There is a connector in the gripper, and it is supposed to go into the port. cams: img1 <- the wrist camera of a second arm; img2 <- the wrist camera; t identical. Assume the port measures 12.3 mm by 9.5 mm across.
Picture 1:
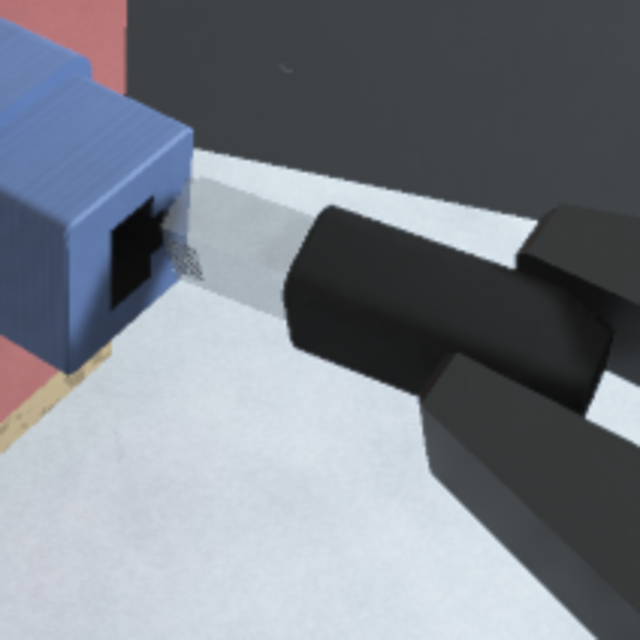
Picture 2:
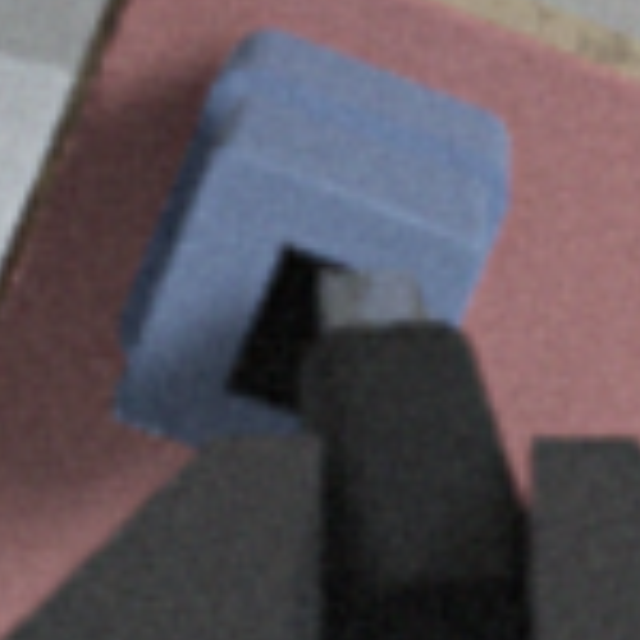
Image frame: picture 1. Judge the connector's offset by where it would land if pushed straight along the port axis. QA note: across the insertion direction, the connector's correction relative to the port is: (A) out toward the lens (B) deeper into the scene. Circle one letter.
A
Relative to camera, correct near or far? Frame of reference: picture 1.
Near
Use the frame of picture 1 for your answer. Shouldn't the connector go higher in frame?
No
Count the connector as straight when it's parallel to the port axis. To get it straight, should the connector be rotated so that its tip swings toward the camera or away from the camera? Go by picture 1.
Away from the camera
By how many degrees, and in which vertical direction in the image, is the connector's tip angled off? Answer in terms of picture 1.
7° down
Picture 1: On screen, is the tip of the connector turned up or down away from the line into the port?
down
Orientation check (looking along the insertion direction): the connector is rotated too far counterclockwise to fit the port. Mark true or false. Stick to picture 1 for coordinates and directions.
True
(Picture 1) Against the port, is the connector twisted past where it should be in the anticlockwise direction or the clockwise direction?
anticlockwise
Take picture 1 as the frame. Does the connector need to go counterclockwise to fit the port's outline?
No
